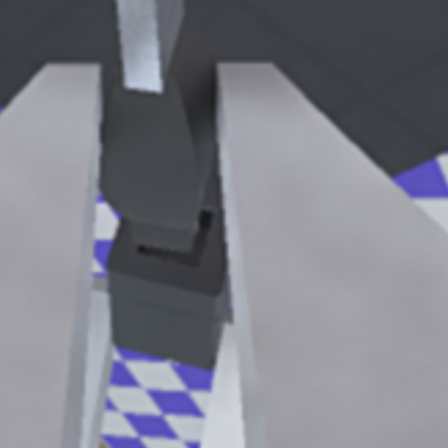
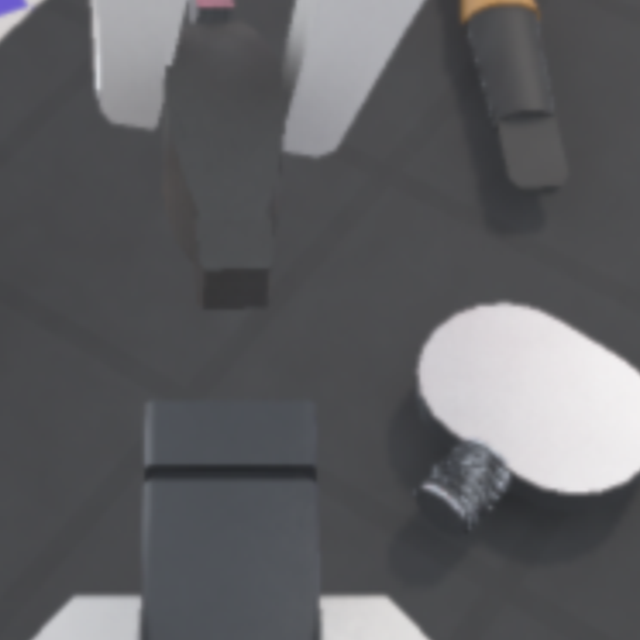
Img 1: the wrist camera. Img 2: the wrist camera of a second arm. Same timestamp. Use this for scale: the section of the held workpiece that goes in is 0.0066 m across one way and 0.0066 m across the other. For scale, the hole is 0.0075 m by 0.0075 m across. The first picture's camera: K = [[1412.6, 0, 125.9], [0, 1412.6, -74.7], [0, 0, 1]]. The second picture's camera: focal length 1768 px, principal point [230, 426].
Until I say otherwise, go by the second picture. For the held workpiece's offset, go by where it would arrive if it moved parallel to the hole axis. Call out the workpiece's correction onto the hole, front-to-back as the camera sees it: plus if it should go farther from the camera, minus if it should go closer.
+5.7 mm
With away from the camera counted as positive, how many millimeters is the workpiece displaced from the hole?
-5.7 mm
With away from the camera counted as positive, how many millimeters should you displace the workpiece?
5.7 mm
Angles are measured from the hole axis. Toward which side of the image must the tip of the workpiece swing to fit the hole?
Left
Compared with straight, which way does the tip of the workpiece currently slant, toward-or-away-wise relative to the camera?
Toward the camera
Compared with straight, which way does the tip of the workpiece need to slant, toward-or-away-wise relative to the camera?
Away from the camera
